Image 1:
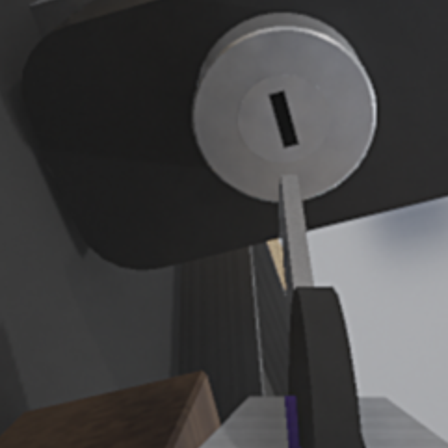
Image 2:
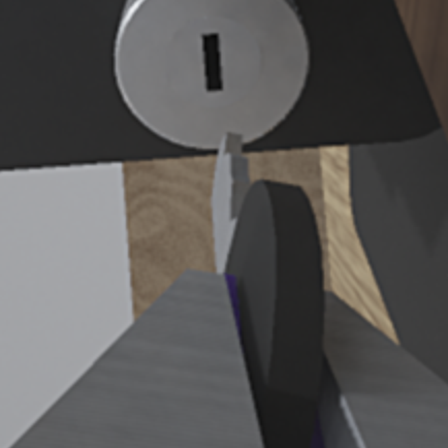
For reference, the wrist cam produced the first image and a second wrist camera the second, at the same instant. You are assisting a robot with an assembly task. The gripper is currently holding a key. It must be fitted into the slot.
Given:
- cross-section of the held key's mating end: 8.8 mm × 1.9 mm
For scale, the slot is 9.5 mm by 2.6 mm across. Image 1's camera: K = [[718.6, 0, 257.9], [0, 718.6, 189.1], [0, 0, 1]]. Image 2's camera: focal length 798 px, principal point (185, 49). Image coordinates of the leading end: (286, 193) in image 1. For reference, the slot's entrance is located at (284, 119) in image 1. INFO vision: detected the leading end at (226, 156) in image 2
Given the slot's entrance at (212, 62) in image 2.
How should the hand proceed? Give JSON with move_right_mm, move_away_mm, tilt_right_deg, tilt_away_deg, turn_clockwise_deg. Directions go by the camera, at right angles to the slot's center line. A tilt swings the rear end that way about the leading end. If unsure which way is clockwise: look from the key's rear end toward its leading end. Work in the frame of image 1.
{"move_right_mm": 0.7, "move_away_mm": 0.2, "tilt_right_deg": -1, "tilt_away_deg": -7, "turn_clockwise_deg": -16}
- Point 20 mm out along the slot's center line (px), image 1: (289, 167)
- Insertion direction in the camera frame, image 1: [-0.01, -0.41, 0.91]
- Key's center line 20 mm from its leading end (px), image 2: (236, 237)
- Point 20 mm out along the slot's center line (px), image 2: (217, 121)
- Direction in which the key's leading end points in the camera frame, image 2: [0.00, -0.24, 0.97]
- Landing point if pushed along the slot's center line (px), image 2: (217, 64)
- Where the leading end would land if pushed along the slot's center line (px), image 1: (279, 118)
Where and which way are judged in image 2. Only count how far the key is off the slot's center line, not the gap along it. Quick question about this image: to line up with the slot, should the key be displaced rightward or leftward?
It should be displaced leftward.
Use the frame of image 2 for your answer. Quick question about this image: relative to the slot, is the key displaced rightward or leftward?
It's displaced rightward.
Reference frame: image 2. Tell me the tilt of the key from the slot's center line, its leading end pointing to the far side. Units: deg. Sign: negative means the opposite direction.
7
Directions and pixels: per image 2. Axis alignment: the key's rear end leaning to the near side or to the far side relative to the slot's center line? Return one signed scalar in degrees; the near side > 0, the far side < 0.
7
